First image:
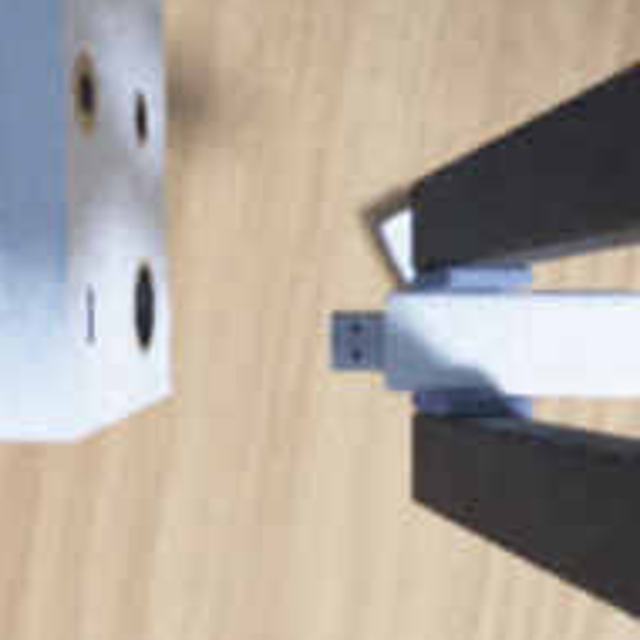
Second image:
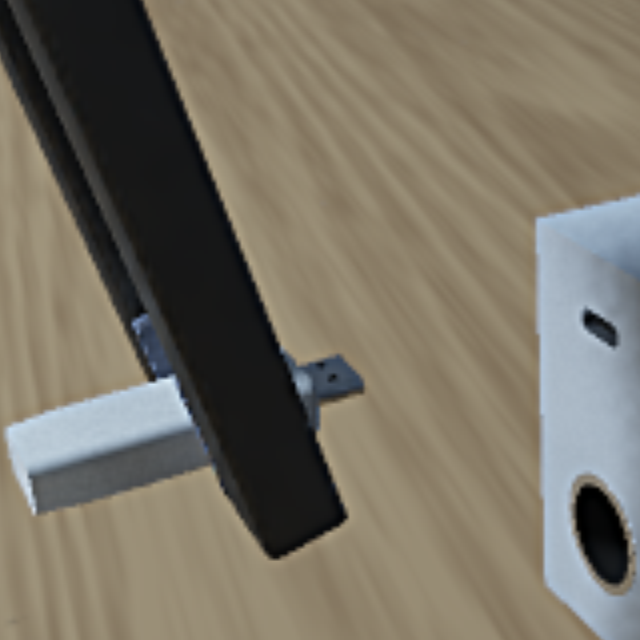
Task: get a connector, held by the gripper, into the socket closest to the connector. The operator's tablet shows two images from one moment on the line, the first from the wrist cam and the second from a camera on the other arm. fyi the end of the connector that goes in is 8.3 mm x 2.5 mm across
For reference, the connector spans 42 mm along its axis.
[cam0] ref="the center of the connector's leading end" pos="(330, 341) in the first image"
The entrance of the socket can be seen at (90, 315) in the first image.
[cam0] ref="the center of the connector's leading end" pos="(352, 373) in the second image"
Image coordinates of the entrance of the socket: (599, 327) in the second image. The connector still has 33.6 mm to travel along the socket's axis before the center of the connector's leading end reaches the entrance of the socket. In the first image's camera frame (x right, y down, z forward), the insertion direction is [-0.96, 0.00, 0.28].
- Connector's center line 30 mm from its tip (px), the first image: (570, 342)
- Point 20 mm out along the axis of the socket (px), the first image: (230, 314)
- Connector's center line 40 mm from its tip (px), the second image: (38, 465)
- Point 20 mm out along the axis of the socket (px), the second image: (463, 362)
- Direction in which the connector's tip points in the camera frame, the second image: [0.90, -0.26, 0.34]
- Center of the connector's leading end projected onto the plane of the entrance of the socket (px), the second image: (584, 314)
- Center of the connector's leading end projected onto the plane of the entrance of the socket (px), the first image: (90, 341)
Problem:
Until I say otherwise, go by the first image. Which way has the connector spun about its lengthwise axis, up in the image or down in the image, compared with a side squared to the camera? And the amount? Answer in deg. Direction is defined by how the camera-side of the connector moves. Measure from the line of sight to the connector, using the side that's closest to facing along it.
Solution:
0°
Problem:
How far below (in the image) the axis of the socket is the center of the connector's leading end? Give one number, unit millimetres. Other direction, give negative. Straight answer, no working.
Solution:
3.7
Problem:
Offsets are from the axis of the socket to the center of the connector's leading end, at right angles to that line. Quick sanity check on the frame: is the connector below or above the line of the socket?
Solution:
Below
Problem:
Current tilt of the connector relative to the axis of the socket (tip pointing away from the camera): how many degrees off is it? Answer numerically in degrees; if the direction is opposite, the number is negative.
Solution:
-3
